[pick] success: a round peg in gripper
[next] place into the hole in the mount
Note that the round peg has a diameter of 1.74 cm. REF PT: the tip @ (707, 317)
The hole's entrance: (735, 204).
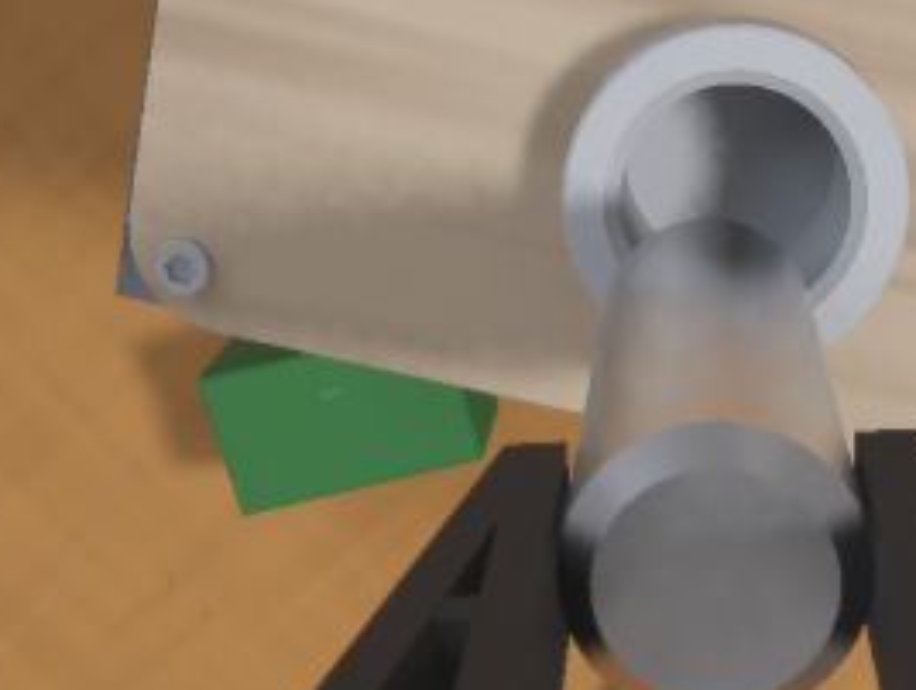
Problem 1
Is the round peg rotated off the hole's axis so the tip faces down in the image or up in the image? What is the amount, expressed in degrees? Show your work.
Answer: Tip at (707, 317)
50 mm back along its center line: (713, 496)
If it were straight, that would be at (715, 510)
The difference has a component of 14.7 px up in the image
At about 15.53 px/mm, that's 14.7 / 15.53 = 0.9 mm
Its back end leans asin(0.9 / 50) = 1° that way, so its tip points down in the image
So: 1 degree down
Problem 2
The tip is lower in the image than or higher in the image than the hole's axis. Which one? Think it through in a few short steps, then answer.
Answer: Tip at (707, 317), hole at (735, 204)
Gap along the axis ≈ 8.2 mm
Pushed straight in, it lands at (706, 295)
Its miss has a component of 90.7 px down in the image
Scale that way ≈ 11.4 px/mm
Offset = 90.7 / 11.4 = 8.0 mm
So: lower
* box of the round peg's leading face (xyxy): [628, 238, 786, 394]
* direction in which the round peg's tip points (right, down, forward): [-0.01, -0.33, 0.94]
